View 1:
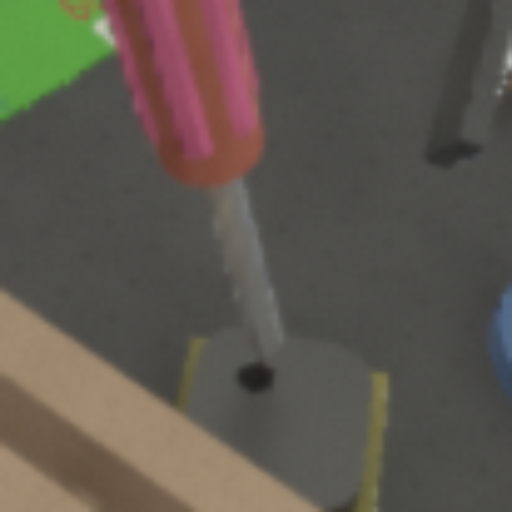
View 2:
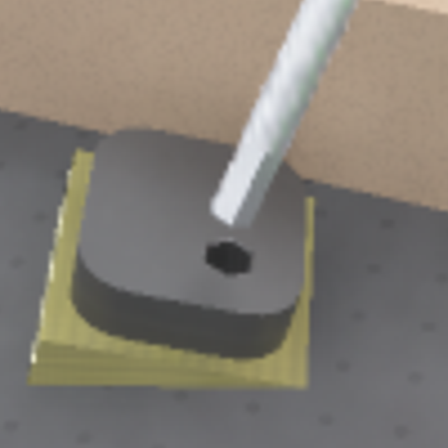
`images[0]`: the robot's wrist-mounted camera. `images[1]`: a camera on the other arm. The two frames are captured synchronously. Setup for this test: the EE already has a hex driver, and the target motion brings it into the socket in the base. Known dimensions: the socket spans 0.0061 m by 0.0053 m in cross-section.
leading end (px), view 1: x=267, y=342
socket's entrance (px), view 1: x=255, y=376
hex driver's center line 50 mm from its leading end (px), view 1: x=209, y=139
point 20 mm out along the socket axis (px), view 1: x=265, y=286
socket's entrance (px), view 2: x=229, y=256
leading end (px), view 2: x=230, y=215
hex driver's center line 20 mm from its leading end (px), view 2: x=302, y=62
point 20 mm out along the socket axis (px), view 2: x=264, y=121
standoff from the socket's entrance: 6.9 mm
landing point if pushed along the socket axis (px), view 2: x=218, y=260
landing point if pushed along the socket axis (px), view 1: x=263, y=372
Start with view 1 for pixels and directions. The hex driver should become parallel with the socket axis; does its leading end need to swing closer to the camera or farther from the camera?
closer
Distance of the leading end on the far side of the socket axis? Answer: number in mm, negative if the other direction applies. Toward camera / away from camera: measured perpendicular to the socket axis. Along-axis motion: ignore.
0.9
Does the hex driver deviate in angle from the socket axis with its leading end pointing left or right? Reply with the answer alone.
right
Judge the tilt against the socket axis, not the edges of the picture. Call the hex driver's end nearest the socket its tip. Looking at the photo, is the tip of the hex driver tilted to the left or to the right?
To the right.
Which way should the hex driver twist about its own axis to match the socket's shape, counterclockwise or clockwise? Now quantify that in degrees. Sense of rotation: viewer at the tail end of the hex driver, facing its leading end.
Unclear from this view: somewhere between 4.0° clockwise and 31.0° counterclockwise. I'd look again from closer, or from another side.
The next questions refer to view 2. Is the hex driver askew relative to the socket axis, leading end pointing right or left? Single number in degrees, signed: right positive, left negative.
-9.5
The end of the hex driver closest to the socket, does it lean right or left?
It leans left.
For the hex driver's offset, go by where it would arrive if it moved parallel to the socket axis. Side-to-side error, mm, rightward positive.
-1.1 mm
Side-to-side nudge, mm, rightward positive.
1.1 mm
